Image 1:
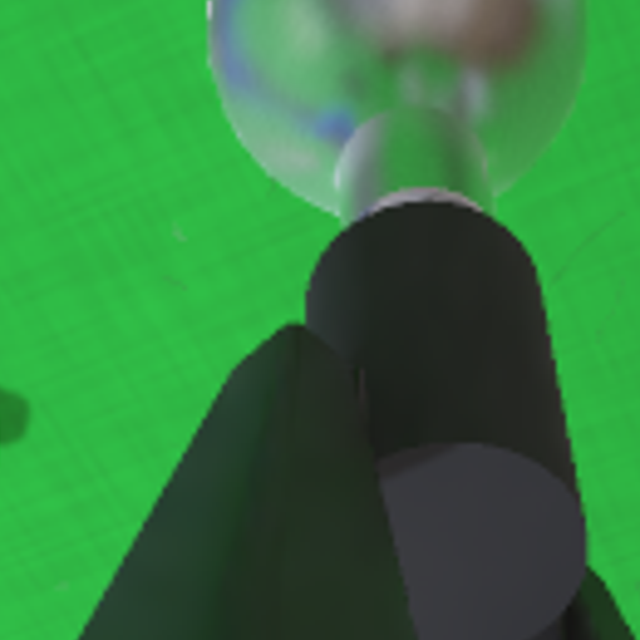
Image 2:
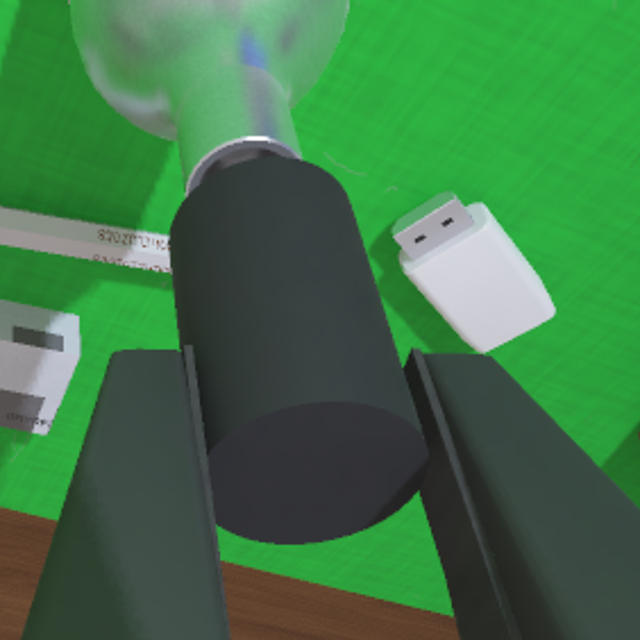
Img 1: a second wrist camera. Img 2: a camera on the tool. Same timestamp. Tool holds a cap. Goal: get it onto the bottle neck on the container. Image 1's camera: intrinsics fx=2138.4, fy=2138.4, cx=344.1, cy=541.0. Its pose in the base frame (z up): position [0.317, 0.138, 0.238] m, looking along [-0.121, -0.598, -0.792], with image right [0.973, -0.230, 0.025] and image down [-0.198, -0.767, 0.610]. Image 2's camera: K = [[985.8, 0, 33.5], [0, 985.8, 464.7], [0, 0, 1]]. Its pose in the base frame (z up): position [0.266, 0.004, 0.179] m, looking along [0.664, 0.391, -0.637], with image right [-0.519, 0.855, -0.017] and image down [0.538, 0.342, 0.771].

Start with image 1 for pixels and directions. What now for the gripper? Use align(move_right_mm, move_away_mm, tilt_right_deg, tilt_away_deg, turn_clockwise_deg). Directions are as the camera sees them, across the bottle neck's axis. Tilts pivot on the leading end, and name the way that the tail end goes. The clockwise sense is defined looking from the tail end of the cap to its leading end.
align(0.3, 0.4, 0, 0, 0)
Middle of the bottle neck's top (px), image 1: [421, 259]
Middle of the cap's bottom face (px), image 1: [423, 303]
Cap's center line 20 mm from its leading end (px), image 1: [439, 456]
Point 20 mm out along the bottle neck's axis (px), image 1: [437, 402]
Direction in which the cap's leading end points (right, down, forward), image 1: [-0.03, -0.61, 0.79]
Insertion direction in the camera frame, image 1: [-0.03, -0.61, 0.79]
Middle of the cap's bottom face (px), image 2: [259, 234]
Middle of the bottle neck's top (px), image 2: [246, 191]
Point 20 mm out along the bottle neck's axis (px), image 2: [272, 322]
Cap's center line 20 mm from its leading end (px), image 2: [289, 379]
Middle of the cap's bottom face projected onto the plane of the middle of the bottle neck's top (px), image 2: [250, 191]
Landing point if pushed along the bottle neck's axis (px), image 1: [418, 255]
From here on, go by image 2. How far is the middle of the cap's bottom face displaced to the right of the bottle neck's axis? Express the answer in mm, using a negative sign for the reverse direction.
0.4
